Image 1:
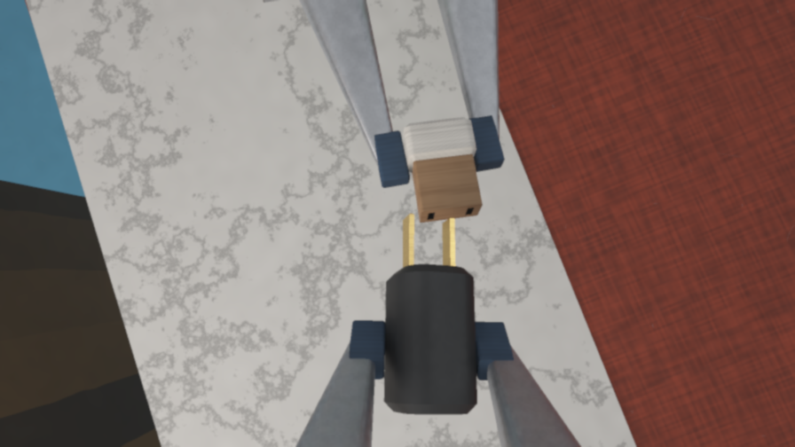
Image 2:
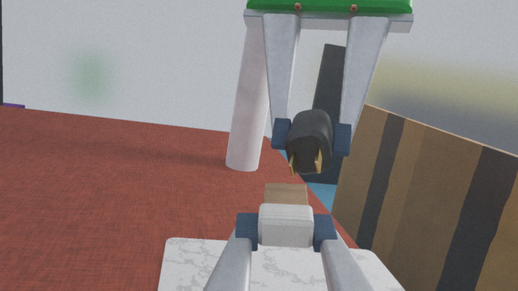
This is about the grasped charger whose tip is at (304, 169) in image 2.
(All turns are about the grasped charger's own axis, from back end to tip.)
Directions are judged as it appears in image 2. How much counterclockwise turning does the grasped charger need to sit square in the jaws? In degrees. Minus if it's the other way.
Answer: -15.8

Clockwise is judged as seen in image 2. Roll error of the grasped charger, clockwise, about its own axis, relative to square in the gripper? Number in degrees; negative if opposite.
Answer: -15.8
